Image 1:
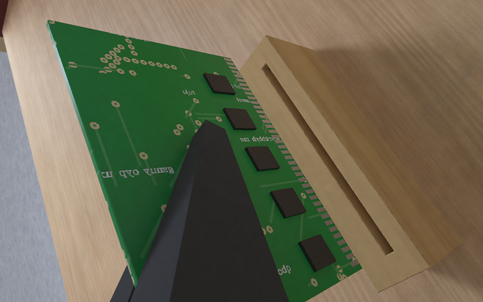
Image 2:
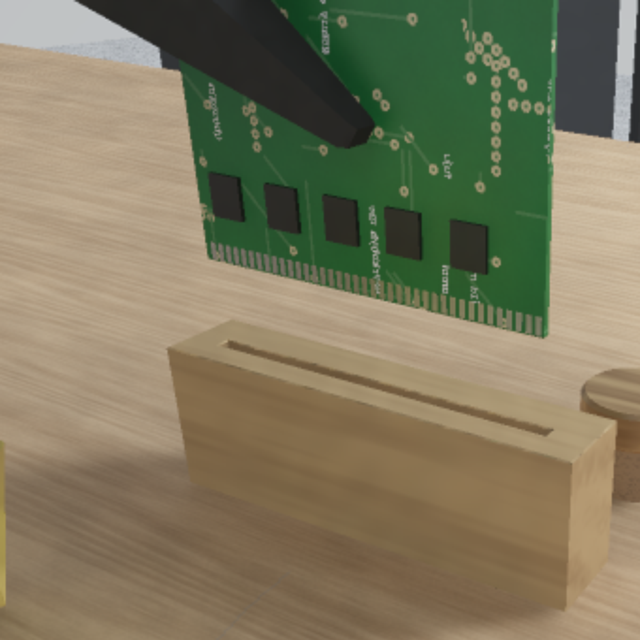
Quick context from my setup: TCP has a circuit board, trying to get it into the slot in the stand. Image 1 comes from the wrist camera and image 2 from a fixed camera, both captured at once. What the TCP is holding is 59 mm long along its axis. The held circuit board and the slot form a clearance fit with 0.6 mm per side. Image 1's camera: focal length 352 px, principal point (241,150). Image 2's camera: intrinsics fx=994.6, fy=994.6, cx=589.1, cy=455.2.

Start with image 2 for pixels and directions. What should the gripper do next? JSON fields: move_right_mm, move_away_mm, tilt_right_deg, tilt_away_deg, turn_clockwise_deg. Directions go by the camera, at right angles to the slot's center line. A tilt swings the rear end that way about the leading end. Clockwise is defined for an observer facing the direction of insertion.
{"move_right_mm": 0.4, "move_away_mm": -0.1, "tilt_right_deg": 0, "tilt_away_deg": 0, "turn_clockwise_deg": 0}
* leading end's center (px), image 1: (285,149)
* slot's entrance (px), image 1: (318,147)
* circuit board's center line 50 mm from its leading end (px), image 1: (136,156)
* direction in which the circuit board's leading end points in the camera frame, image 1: [0.70, -0.03, 0.71]
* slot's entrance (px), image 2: (374,384)
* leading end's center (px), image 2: (366,295)
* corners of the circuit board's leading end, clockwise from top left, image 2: (214,260), (220,258), (539,334), (535,337)
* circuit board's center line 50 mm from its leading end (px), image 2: (347,14)
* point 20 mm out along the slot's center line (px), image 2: (368,290)
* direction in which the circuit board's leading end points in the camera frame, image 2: [-0.05, 0.87, 0.49]
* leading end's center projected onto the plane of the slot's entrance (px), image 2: (372,384)
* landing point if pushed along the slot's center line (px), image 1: (319,147)
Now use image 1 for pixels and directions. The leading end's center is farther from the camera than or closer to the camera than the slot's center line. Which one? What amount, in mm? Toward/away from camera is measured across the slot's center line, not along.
0 mm
